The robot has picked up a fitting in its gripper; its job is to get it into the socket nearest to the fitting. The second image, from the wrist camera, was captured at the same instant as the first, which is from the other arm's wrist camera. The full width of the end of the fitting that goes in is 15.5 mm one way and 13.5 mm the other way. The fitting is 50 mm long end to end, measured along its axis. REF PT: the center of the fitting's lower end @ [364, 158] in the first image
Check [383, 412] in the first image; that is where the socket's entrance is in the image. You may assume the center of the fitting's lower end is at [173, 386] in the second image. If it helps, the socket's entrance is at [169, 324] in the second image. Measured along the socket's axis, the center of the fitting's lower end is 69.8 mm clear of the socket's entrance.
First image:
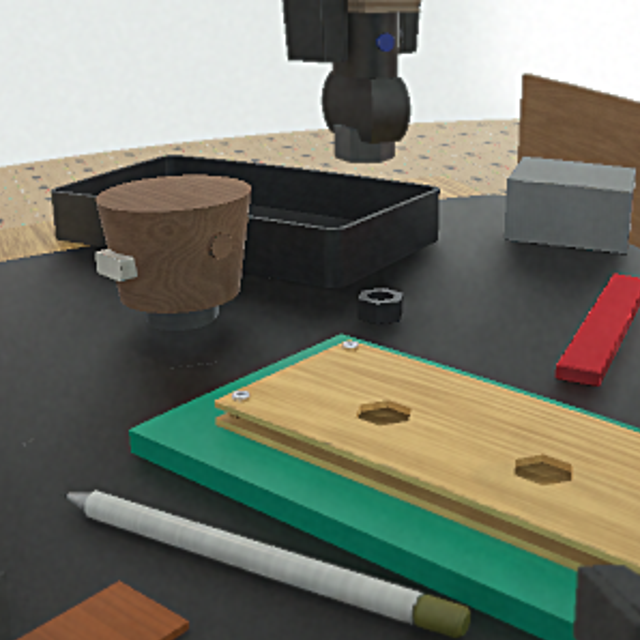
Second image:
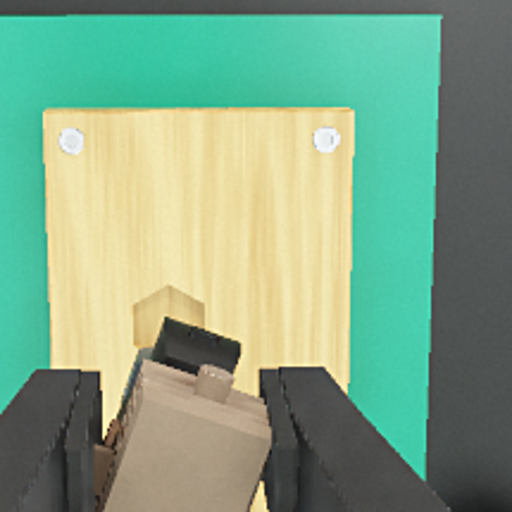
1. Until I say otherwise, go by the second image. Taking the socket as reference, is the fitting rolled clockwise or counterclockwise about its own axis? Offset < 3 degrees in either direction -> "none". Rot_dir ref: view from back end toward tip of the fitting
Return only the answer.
Clockwise
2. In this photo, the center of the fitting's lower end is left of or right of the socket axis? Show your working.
Tip at [173, 386], socket at [169, 324]
Gap along the axis ≈ 69.8 mm
Pushed straight in, it lands at [174, 285]
Its miss has a component of 5.3 px right
Scale that way ≈ 5.0 px/mm
Offset = 5.3 / 5.0 = 1.1 mm
Answer: Right
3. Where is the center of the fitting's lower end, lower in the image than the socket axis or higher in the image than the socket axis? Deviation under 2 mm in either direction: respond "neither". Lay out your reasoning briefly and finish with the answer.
Tip at [173, 386], socket at [169, 324]
Gap along the axis ≈ 69.8 mm
Pushed straight in, it lands at [174, 285]
Its miss has a component of 39.2 px up in the image
Scale that way ≈ 4.87 px/mm
Offset = 39.2 / 4.87 = 8.0 mm
Answer: Higher
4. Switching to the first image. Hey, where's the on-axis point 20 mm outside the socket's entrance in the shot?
[385, 345]
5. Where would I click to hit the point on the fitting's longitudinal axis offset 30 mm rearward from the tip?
[365, 42]
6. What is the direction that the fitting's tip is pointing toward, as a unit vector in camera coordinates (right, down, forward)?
[0.01, 0.85, 0.53]
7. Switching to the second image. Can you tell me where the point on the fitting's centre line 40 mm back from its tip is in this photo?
[172, 483]
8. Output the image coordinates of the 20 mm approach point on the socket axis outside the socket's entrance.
[168, 350]
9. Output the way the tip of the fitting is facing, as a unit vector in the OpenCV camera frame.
[-0.03, -0.23, 0.97]
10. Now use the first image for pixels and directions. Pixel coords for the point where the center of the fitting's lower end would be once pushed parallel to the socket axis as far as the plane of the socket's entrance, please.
[363, 403]
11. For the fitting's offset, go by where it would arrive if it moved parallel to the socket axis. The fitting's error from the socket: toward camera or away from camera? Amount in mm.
Away from camera, 5.8 mm.
